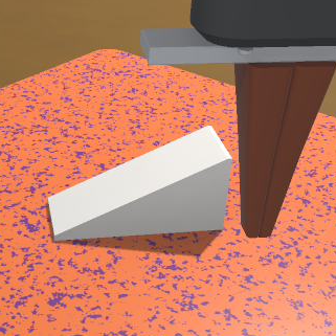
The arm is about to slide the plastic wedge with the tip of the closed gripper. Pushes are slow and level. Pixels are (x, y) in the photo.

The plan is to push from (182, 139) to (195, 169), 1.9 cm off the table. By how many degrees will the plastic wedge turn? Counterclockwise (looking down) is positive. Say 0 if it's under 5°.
-14
